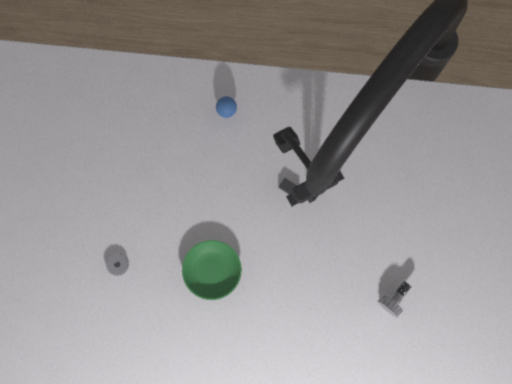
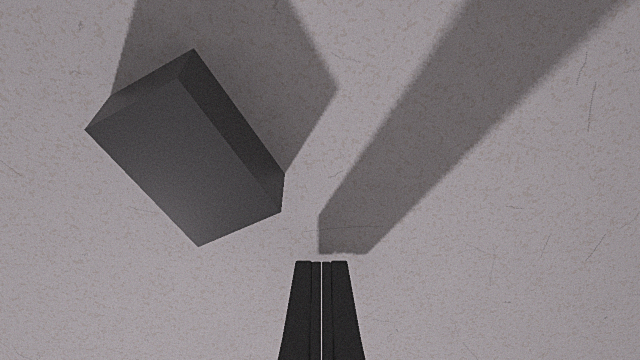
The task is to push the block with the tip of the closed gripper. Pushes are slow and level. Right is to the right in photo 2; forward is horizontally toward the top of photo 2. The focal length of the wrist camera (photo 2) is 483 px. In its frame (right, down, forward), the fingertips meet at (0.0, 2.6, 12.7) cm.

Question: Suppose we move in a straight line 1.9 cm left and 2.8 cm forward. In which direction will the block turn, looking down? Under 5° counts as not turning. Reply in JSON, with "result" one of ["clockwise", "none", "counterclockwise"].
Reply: {"result": "none"}
